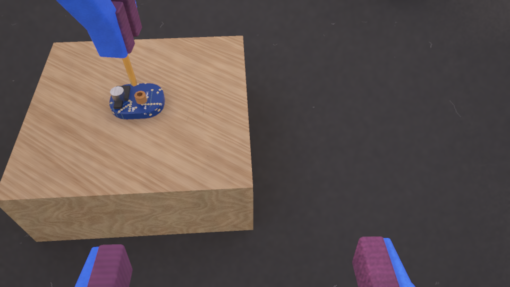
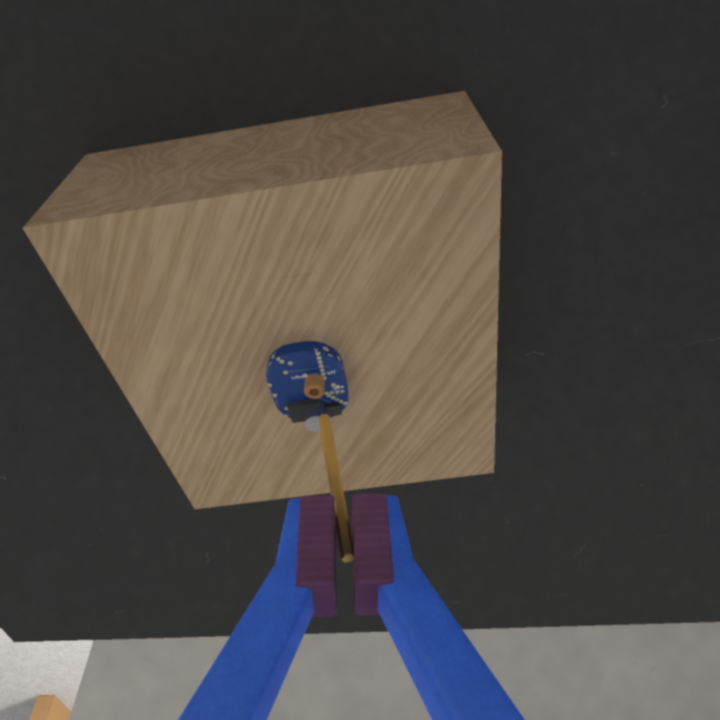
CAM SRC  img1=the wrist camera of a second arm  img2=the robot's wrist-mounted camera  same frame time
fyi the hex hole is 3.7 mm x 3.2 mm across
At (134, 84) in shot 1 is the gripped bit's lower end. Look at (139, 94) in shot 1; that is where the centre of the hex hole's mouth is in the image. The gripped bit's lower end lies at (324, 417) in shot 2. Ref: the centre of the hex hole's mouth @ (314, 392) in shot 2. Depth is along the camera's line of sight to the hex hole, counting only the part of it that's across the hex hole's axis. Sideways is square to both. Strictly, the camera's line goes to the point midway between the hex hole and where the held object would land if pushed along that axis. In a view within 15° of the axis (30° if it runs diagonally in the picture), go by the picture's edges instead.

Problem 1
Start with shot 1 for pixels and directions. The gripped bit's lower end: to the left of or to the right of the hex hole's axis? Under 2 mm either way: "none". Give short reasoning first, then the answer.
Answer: Tip at (134, 84), hex hole at (139, 94)
Gap along the axis ≈ 11.3 mm
Pushed straight in, it lands at (138, 98)
Its miss has a component of 2.0 px to the left
Scale that way ≈ 1.76 px/mm
Offset = 2.0 / 1.76 = 1.1 mm
So: none
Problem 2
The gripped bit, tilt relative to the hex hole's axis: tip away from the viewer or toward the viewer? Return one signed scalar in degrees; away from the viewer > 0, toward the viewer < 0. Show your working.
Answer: Tip at (134, 84)
10 mm back along its center line: (130, 72)
If it were straight, that would be at (129, 70)
The difference has a component of 1.7 px toward the viewer
At about 1.24 px/mm, that's 1.7 / 1.24 = 1.4 mm
Its rear end leans asin(1.4 / 10) = 8° that way, so its tip points away from the viewer
So: 8
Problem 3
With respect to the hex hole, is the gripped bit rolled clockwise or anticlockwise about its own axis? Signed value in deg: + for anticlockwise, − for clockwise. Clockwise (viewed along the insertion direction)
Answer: -9
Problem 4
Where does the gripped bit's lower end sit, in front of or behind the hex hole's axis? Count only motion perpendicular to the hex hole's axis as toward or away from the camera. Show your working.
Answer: Shot 1: tip at (134, 84), hex hole at (139, 94)
Shot 2: tip at (324, 417), hex hole at (314, 392)
Let g be the gap along the axis, d the offset away from shot 1's camera, and s the offset to the right in shot 1
s ≈ -1.1 mm
In shot 1 it looks 6.1 mm out along the axis: 0.73 g + 0.69 d = 6.1
In shot 2 it looks 3.1 mm across the axis (right is positive): -0.85 d - 0.52 s = 3.1
Solving: g = 11.2 mm, d = -3.0 mm
So: In front
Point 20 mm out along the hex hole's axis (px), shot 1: (131, 68)
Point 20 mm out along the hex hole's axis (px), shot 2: (312, 441)
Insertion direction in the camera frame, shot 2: [-0.04, -0.66, 0.75]
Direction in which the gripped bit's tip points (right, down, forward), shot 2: [-0.17, -0.61, 0.78]
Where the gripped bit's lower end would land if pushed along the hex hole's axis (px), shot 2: (324, 391)
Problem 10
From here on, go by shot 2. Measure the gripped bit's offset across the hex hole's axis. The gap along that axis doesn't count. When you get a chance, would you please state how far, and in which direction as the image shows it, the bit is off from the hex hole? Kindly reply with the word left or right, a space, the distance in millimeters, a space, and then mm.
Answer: right 3.1 mm
